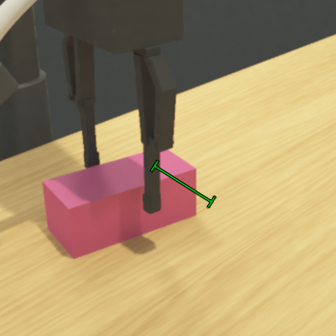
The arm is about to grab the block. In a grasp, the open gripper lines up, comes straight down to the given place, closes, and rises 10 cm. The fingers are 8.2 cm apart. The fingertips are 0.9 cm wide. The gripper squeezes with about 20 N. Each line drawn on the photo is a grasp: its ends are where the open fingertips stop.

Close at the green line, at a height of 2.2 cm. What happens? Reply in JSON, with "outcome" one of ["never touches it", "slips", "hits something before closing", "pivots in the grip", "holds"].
{"outcome": "holds"}
